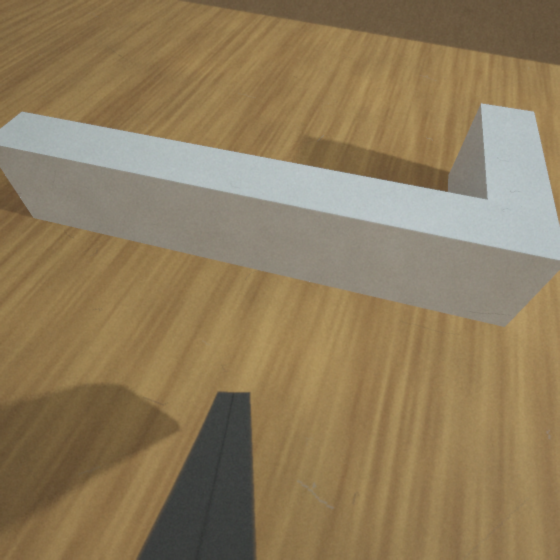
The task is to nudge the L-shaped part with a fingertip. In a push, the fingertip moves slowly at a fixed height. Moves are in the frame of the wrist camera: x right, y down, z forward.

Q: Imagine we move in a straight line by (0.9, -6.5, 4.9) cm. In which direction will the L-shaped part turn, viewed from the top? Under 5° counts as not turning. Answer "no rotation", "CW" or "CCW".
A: CW
